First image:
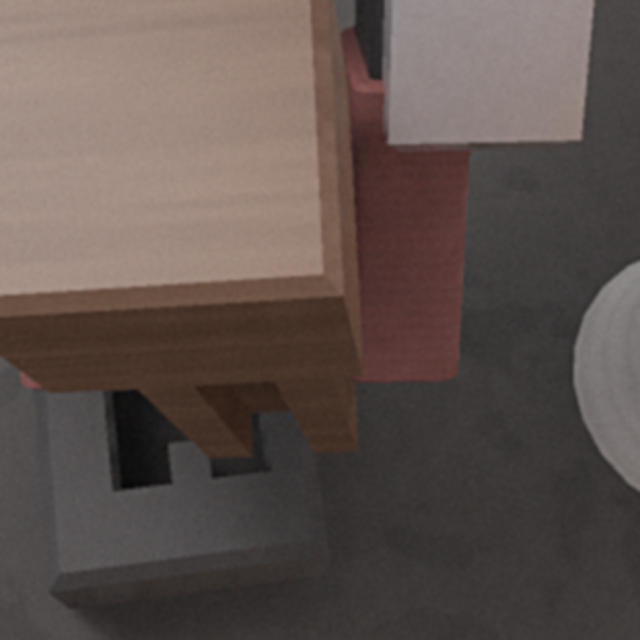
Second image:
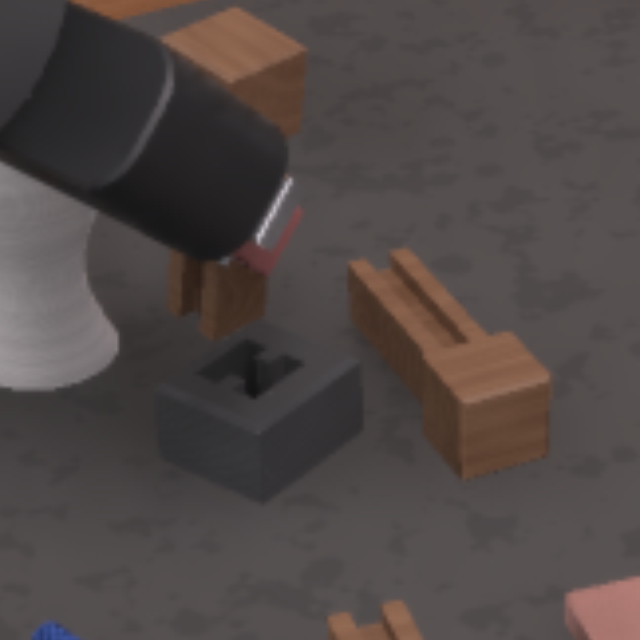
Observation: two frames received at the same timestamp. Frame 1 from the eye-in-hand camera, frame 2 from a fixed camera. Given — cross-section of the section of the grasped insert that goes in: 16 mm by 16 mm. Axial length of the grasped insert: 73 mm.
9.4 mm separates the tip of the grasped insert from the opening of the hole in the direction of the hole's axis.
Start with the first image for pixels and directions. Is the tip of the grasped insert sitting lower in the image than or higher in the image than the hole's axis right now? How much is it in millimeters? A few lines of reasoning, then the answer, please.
Tip at [281, 383], hole at [183, 403]
Gap along the axis ≈ 9.4 mm
Pushed straight in, it lands at [279, 404]
Its miss has a component of 0.6 px down in the image
Scale that way ≈ 8.47 px/mm
Offset = 0.6 / 8.47 = 0.1 mm
So: 0.1 mm lower
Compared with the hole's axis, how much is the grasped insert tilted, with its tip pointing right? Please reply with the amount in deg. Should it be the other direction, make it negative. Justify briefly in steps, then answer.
Tip at [281, 383]
50 mm back along its center line: [205, 239]
If it were straight, that would be at [297, 210]
The difference has a component of 92.6 px left
At about 13.48 px/mm, that's 92.6 / 13.48 = 6.9 mm
Its tail end leans asin(6.9 / 50) = 8° that way, so its tip points right
So: +8
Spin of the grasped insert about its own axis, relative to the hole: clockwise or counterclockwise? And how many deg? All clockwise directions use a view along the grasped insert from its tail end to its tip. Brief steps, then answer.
Across its tip, its midline runs from [219, 386] to [345, 379]
Matched to the hole, that would run from [219, 393] to [344, 372]
So it's rolled about 6° clockwise
So: 6 deg clockwise
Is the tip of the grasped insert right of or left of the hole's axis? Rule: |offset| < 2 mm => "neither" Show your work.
Tip at [281, 383], hole at [183, 403]
Gap along the axis ≈ 9.4 mm
Pushed straight in, it lands at [279, 404]
Its miss has a component of 96.8 px right
Scale that way ≈ 8.63 px/mm
Offset = 96.8 / 8.63 = 11.2 mm
So: right
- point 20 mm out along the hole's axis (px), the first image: [174, 355]
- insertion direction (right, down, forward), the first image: [0.00, 0.38, 0.93]
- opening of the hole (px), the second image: [250, 368]
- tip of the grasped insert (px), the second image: [215, 315]
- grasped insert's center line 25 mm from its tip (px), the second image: [221, 225]
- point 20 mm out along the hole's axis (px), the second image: [244, 293]
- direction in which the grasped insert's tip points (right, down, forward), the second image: [-0.06, 0.77, 0.64]
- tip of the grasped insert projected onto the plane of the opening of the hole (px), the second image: [218, 350]
